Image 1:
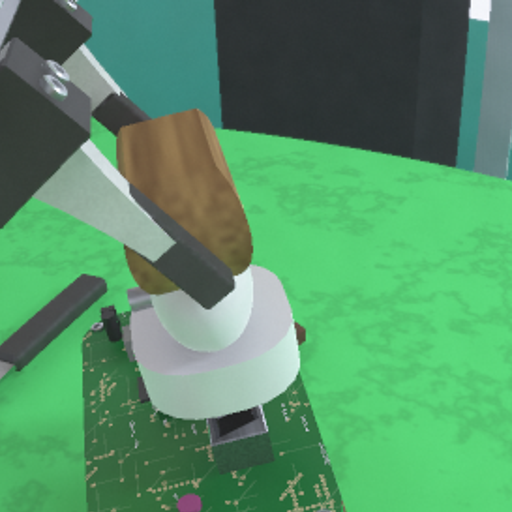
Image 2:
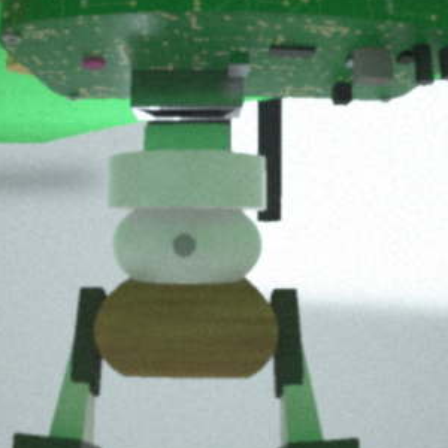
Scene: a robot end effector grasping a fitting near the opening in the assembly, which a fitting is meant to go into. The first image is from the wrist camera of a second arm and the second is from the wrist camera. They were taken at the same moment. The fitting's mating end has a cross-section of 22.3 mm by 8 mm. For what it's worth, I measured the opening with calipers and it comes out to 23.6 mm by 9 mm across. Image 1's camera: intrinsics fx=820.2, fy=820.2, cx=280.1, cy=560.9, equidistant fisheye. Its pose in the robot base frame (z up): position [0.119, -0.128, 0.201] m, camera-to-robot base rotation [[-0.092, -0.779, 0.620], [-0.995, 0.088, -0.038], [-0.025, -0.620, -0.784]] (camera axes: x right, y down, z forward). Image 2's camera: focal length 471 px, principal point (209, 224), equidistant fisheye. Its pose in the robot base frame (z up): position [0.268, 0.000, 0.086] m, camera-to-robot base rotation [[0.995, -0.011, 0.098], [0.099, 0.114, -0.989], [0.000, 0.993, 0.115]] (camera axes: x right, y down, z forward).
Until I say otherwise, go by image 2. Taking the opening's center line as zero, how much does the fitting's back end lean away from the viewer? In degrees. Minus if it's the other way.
0
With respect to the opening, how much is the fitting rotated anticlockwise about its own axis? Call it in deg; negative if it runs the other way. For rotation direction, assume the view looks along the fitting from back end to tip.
0
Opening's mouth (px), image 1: (230, 398)
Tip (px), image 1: (227, 387)
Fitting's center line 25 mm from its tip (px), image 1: (205, 304)
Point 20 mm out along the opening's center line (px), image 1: (213, 334)
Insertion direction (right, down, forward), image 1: [0.15, 0.59, 0.79]
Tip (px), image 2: (187, 127)
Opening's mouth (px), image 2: (187, 113)
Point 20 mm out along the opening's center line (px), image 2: (187, 187)
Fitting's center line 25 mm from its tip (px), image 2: (187, 221)
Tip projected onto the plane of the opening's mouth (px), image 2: (187, 113)
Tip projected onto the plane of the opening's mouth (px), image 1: (230, 398)
